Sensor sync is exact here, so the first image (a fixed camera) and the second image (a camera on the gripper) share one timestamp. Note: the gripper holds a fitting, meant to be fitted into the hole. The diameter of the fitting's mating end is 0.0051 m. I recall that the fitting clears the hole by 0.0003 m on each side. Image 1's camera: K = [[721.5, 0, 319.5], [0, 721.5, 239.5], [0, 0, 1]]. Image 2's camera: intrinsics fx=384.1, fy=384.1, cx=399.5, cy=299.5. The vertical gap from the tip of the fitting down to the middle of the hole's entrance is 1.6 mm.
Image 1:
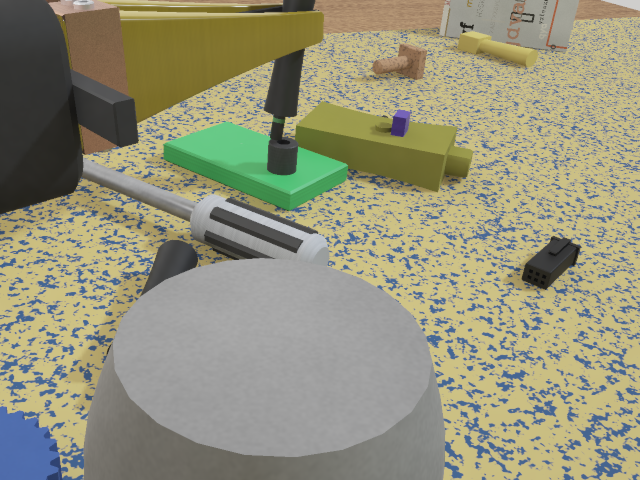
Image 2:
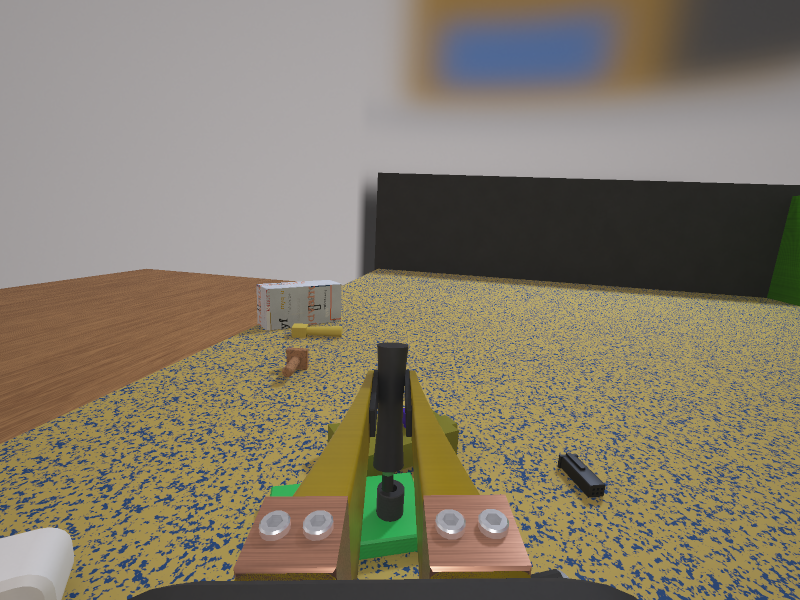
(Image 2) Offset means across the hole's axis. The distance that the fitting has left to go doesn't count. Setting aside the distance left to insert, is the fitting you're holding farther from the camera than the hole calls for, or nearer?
Nearer

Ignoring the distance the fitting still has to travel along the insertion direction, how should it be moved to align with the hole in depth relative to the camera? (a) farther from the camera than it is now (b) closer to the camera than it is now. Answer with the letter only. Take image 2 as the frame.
a

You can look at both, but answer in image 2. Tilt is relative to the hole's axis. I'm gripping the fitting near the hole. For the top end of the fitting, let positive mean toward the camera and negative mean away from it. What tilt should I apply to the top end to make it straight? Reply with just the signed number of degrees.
8

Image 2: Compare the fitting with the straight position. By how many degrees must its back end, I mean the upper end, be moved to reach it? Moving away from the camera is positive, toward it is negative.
-8°
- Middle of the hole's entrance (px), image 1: (283, 142)
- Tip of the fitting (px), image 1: (275, 138)
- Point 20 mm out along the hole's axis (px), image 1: (286, 95)
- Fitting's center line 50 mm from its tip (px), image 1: (296, 15)
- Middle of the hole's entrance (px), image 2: (390, 487)
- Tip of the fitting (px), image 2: (387, 489)
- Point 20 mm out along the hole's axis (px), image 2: (393, 448)
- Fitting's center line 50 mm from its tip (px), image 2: (391, 379)
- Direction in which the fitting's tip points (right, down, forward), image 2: [-0.04, 1.00, 0.06]
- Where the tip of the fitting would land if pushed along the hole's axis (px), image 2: (387, 492)
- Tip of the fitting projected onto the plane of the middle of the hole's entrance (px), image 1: (275, 142)

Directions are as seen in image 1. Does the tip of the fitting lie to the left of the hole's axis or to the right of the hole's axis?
Left

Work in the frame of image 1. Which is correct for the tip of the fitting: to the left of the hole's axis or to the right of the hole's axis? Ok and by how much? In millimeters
Left, 3.3 mm
